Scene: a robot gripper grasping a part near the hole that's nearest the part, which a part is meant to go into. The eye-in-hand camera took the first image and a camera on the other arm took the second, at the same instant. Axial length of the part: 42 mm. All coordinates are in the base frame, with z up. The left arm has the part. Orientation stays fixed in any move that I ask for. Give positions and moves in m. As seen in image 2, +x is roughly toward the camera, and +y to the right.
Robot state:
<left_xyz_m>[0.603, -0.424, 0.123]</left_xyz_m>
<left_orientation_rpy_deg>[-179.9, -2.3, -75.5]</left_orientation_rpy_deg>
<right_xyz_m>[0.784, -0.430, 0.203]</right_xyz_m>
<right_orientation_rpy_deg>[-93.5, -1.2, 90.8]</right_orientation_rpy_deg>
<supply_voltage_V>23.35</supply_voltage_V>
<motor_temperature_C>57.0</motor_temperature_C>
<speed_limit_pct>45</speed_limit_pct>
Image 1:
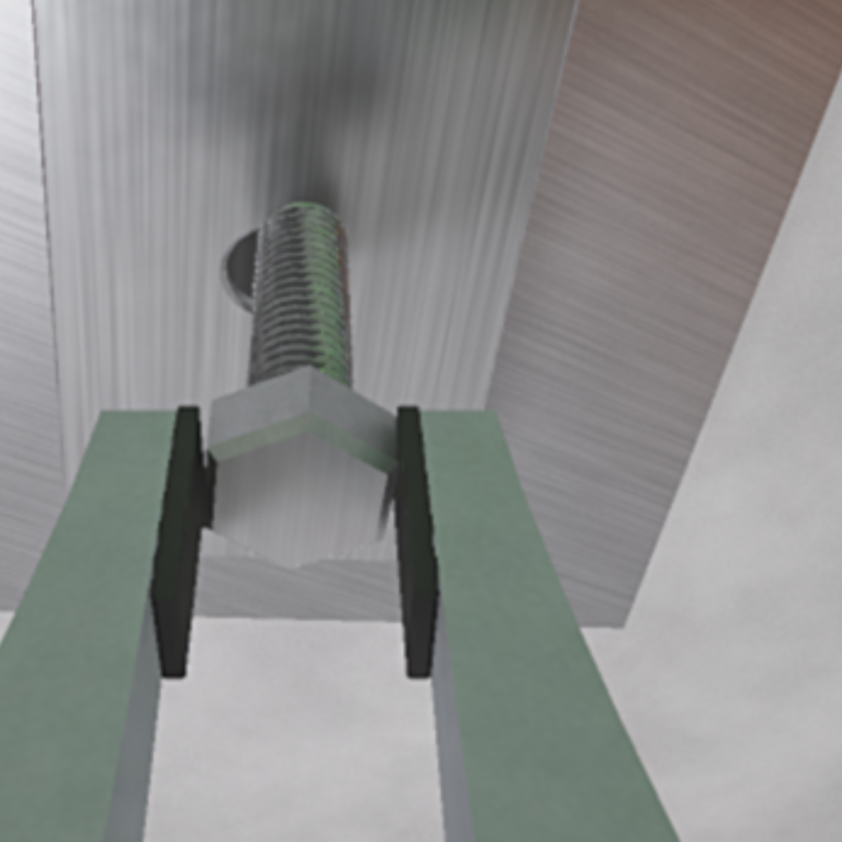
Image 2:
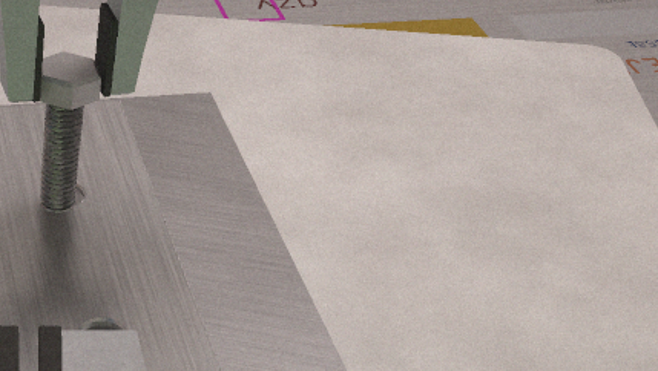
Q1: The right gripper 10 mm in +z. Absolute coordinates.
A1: [0.784, -0.430, 0.213]
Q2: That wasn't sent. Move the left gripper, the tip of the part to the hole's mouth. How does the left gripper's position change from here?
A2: [-0.005, 0.002, 0.000]
